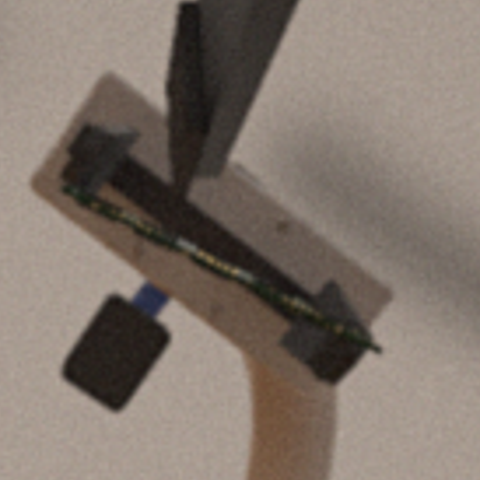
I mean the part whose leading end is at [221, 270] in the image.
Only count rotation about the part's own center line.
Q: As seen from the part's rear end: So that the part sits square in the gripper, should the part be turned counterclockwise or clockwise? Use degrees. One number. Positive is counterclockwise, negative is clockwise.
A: 10
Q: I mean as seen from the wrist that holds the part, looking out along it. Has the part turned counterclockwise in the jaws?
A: No
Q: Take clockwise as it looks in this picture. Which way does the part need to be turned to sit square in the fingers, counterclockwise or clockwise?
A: Clockwise
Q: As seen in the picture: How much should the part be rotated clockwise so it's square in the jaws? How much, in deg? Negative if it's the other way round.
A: 10
